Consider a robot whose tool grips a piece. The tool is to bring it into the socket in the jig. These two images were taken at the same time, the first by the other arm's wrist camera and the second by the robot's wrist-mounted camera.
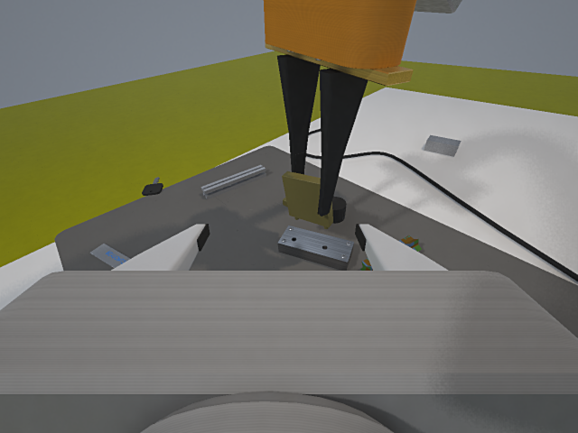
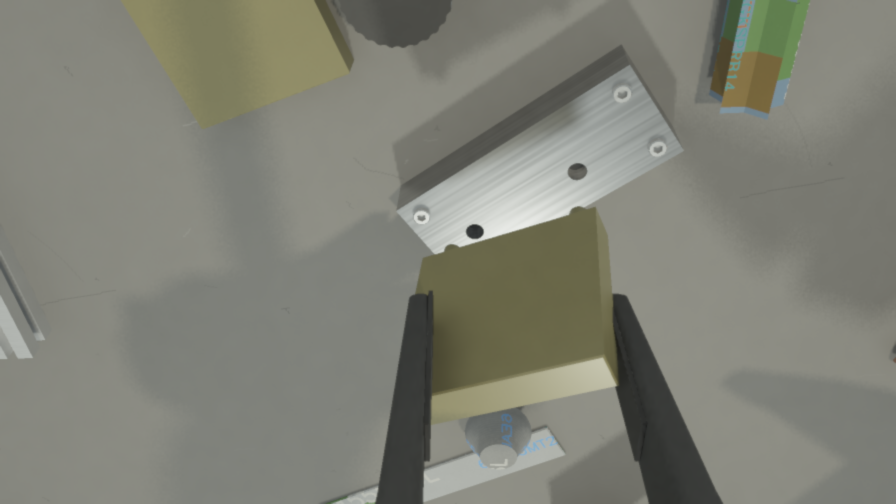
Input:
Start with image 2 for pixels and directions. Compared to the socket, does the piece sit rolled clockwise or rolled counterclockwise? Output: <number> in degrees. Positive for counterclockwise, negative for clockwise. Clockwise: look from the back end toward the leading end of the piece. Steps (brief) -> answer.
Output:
Across its leading end, its midline runs from (445, 251) to (587, 209)
Matched to the socket, that would run from (453, 261) to (580, 198)
So it's rolled about 11° clockwise
Final answer: -11

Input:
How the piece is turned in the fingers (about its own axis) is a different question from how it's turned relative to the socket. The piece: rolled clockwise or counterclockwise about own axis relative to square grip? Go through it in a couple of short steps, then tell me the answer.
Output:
Across its leading end, its midline runs from (445, 251) to (587, 209)
Square in the fingers, that would run from (438, 226) to (590, 236)
So it's rolled about 25° counterclockwise
Final answer: counterclockwise

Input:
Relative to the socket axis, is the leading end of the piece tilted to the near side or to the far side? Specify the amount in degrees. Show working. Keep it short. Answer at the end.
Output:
Leading end at (513, 231)
50 mm back along its center line: (503, 372)
If it were straight, that would be at (521, 359)
The difference has a component of 12.4 px to the far side
At about 3.41 px/mm, that's 12.4 / 3.41 = 3.6 mm
Its back end leans asin(3.6 / 50) = 4° that way, so its leading end points to the near side
Final answer: 4° to the near side

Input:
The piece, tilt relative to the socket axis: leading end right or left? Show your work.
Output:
Leading end at (513, 231)
50 mm back along its center line: (503, 372)
If it were straight, that would be at (521, 359)
The difference has a component of 19.0 px left
At about 4.64 px/mm, that's 19.0 / 4.64 = 4.1 mm
Its back end leans asin(4.1 / 50) = 5° that way, so its leading end points right
Final answer: right

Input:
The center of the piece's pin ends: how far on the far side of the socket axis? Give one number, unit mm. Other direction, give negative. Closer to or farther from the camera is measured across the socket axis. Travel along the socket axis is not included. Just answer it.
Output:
-5.9

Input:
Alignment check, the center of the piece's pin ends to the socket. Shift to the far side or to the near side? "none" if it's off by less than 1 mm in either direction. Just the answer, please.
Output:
far side
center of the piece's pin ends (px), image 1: (311, 223)
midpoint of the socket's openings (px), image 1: (309, 243)
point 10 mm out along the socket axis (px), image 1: (309, 236)
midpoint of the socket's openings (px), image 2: (524, 202)
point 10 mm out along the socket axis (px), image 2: (526, 220)
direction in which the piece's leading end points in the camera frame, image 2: [0.11, -0.63, 0.77]
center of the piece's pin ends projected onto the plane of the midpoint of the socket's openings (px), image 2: (511, 186)
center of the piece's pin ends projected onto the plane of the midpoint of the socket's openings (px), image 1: (310, 239)
